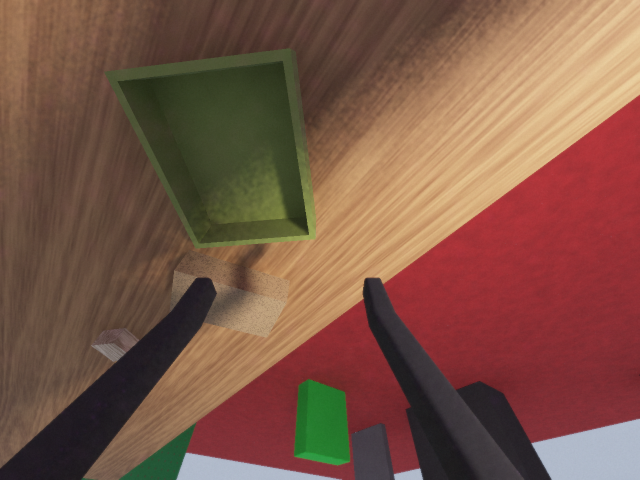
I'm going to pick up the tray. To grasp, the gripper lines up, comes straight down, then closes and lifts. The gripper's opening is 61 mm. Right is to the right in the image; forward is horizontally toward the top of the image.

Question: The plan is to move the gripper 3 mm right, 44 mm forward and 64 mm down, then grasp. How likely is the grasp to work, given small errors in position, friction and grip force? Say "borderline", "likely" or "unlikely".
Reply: borderline

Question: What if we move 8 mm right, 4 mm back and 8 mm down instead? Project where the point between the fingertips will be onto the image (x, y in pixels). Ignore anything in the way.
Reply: (309, 279)

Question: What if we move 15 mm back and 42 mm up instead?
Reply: (277, 425)

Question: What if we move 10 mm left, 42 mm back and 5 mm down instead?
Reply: (277, 334)

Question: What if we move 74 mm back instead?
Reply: (298, 372)

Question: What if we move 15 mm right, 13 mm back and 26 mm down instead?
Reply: (325, 265)

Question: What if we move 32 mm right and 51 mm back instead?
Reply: (356, 352)

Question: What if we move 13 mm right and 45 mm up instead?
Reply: (320, 418)

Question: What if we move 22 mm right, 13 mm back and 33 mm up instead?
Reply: (347, 389)
